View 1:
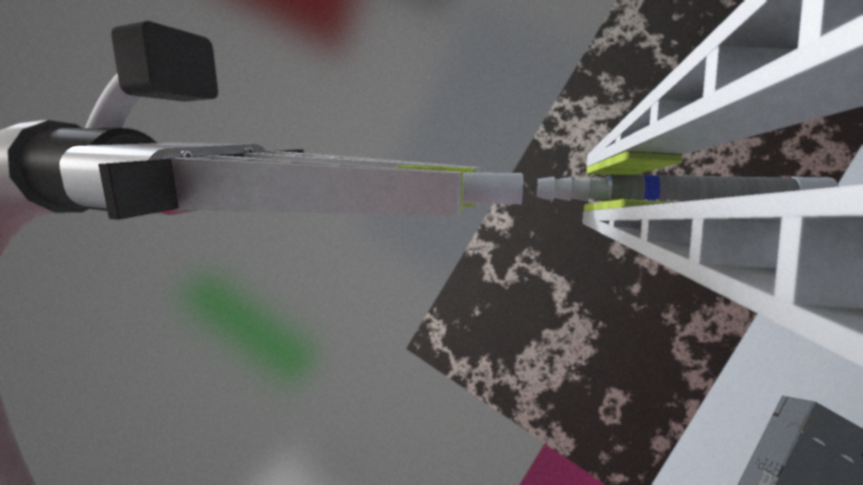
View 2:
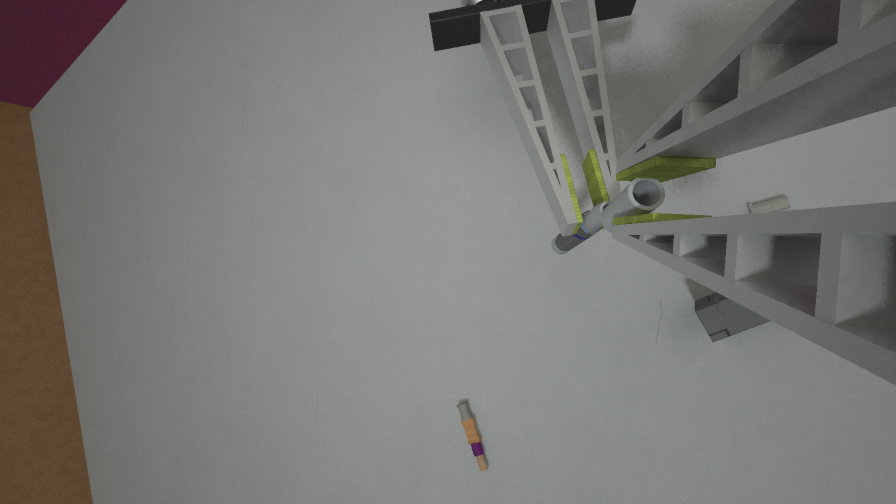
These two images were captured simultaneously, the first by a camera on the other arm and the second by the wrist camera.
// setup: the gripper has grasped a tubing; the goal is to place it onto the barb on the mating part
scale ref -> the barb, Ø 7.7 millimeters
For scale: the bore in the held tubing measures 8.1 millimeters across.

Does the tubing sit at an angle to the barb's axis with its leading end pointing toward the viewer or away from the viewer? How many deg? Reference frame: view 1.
away, 4 degrees
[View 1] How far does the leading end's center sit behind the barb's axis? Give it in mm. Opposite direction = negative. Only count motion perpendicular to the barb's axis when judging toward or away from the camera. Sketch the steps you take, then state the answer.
View 1: leading end at (521, 188), barb at (537, 188)
View 2: leading end at (615, 219), barb at (608, 209)
Let g be the gap along the axis, d the offset away from view 1's camera, and s the offset downward in view 1
s ≈ 0.4 mm
In view 1 it looks 5.3 mm out along the axis: 1.0 g + 0.02 d = 5.3
In view 2 it looks 4.4 mm across the axis (down is positive): 0.84 d + 0.54 s = 4.4
Solving: g = 5.2 mm, d = 5.0 mm
So: 5.0
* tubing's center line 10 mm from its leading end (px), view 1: (493, 188)
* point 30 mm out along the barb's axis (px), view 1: (449, 185)
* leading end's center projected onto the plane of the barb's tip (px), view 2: (610, 222)
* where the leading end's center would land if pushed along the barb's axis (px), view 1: (537, 189)
